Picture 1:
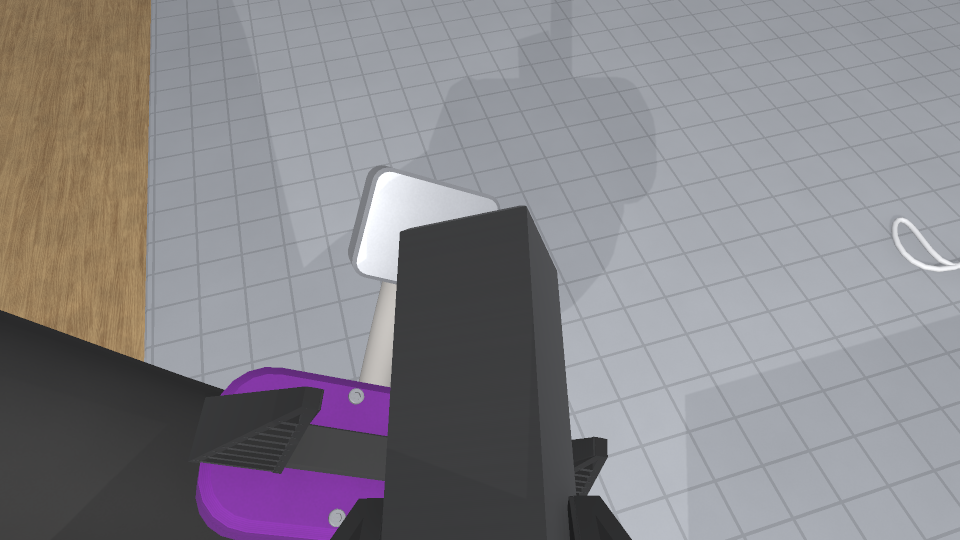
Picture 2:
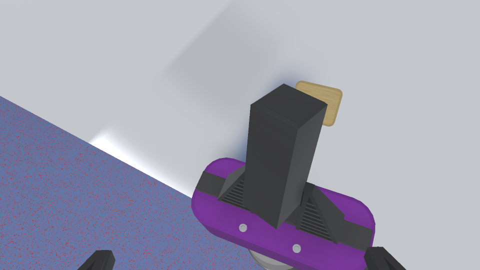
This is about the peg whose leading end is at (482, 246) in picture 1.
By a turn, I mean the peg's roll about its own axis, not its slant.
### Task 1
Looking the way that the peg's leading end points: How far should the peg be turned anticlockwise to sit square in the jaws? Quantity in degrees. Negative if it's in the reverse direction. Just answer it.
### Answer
-18.5
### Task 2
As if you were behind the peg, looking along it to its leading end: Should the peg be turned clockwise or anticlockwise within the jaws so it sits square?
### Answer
Clockwise
